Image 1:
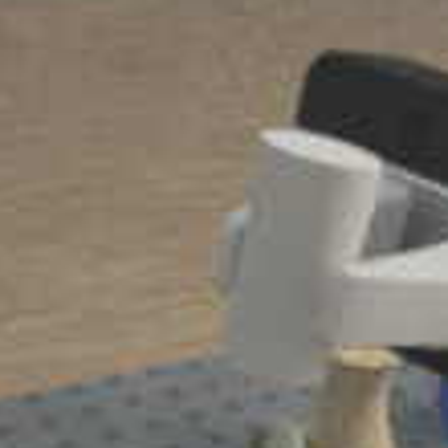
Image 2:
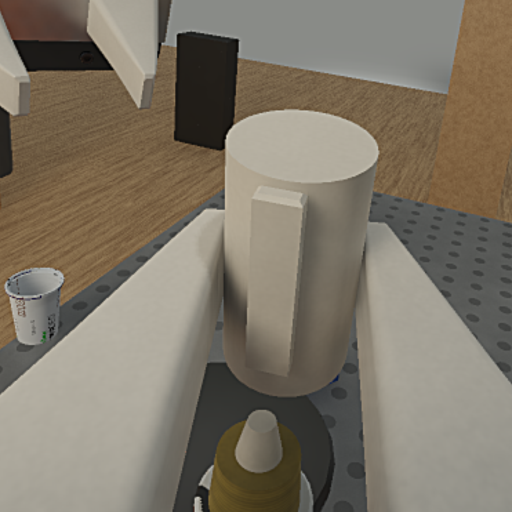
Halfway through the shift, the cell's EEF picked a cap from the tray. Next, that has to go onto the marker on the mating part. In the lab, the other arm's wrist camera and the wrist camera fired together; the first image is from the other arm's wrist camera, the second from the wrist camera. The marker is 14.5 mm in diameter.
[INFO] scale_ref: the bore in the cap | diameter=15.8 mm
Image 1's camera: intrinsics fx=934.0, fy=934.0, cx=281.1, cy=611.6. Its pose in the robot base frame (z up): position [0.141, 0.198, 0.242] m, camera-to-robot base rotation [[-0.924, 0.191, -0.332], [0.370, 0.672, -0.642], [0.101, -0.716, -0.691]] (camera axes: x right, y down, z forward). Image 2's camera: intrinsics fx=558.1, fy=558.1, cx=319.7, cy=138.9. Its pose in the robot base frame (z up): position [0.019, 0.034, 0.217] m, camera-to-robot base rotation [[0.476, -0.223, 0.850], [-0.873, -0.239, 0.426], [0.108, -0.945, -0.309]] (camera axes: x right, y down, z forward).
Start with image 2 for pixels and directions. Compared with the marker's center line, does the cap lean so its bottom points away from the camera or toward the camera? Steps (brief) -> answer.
If it were straight, the cap would be seen about 52° from end-on
It's seen about 42° from end-on
Its upper end leans 52 - 42 = 10° toward the camera, so its bottom points away from the camera
Answer: away

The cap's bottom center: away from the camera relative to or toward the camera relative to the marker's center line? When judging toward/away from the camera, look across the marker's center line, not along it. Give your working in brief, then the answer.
Image 2: bottom at x=285, y=344, marker at x=262, y=420
Image 1: bottom at x=274, y=363, marker at x=287, y=422
Let g be the gap along the axis, d the offset away from image 2's camera, and s the offset to the right in image 2
s ≈ 2.4 mm
In image 2 it looks 10.3 mm out along the axis: 0.71 g + 0.71 d - 0.01 s = 10.3
In image 1 it looks 9.5 mm out along the axis: 0.85 g - 0.44 d + 0.31 s = 9.5
Solving: g = 11.7 mm, d = 2.8 mm
Answer: away

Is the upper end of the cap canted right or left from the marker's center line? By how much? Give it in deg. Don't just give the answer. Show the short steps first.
Bottom at x=285, y=344
30 mm back along its center line: x=300, y=172
If it were straight, that would be at x=305, y=156
The difference has a component of 4.2 px left
At about 7.78 px/mm, that's 4.2 / 7.78 = 0.5 mm
Its upper end leans asin(0.5 / 30) = 1° that way, so its bottom points right
Answer: left, 1°
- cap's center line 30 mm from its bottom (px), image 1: x=315, y=179
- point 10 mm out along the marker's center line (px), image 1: x=293, y=372
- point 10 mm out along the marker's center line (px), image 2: x=267, y=366
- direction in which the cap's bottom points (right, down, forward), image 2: [-0.09, 0.88, 0.46]
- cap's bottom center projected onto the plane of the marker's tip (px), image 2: x=278, y=407
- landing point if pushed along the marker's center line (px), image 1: x=267, y=422
